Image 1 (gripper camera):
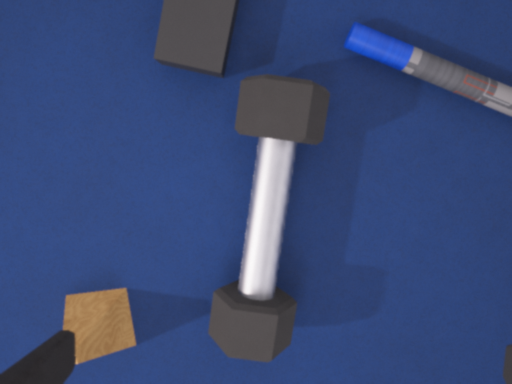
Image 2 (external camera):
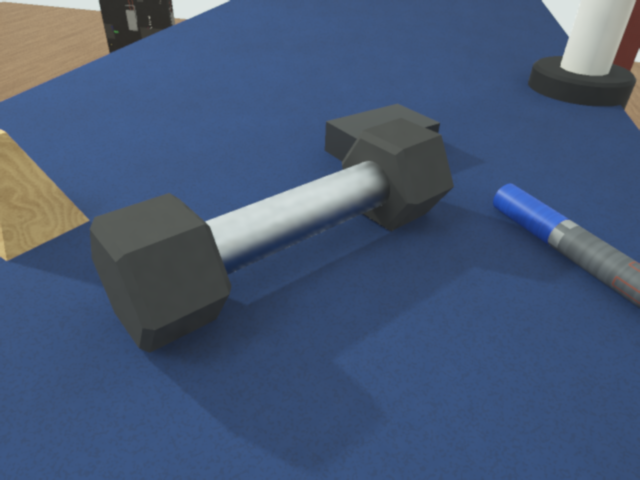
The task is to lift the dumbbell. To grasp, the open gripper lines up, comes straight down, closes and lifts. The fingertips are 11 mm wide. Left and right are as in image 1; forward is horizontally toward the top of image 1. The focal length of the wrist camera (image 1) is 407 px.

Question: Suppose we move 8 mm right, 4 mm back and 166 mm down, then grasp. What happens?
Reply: It's held firmly, and lifts cleanly.

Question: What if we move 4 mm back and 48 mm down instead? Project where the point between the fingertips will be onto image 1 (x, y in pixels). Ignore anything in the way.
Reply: (279, 296)

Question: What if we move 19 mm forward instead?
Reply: (290, 283)
